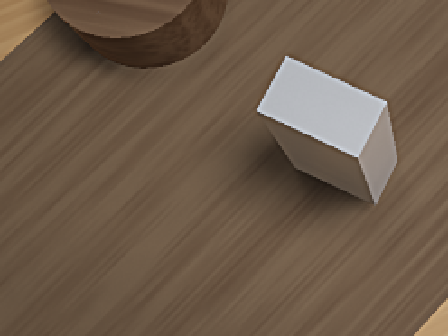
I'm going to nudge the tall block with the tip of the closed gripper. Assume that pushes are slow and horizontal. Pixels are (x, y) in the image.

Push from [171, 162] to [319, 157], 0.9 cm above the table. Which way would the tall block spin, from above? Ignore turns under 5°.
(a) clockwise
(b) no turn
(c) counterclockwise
b
